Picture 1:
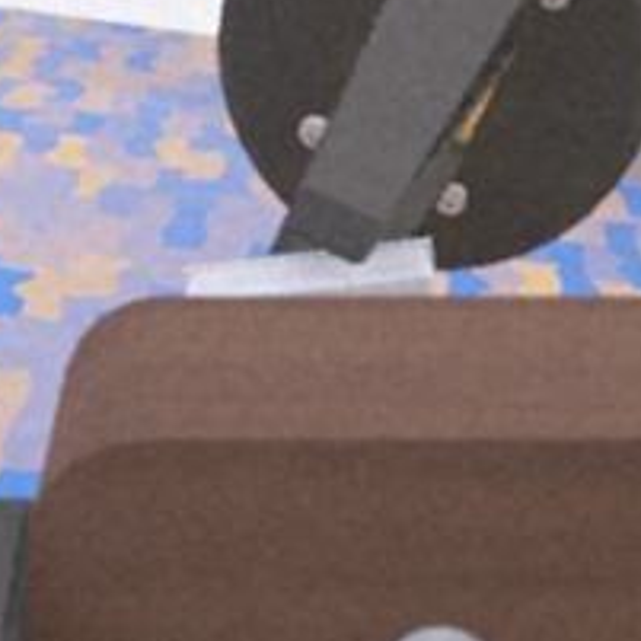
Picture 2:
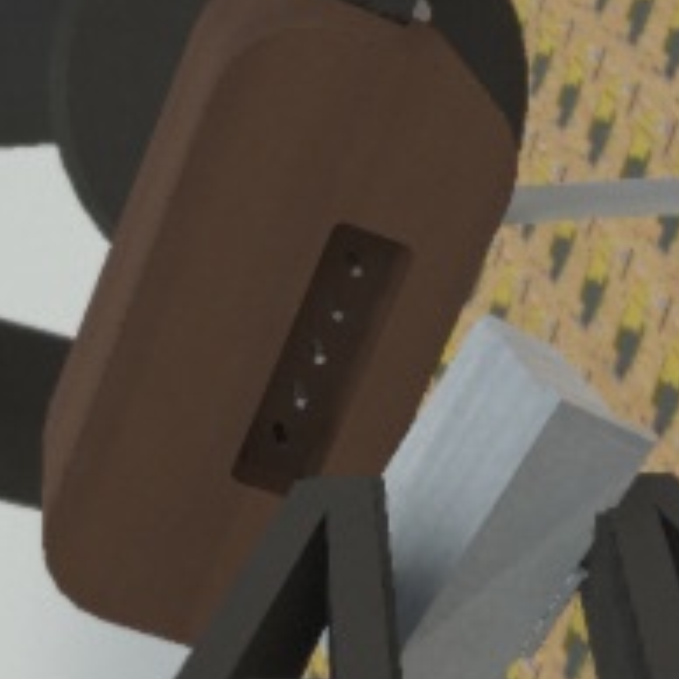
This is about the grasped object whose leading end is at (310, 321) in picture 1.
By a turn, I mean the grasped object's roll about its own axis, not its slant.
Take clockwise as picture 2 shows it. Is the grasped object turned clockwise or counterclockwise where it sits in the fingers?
clockwise
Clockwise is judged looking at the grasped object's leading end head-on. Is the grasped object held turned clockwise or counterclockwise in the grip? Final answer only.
counterclockwise
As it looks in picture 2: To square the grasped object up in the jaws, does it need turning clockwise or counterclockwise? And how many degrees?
31° counterclockwise
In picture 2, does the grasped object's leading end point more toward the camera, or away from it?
away
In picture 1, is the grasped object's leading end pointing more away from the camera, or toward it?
toward
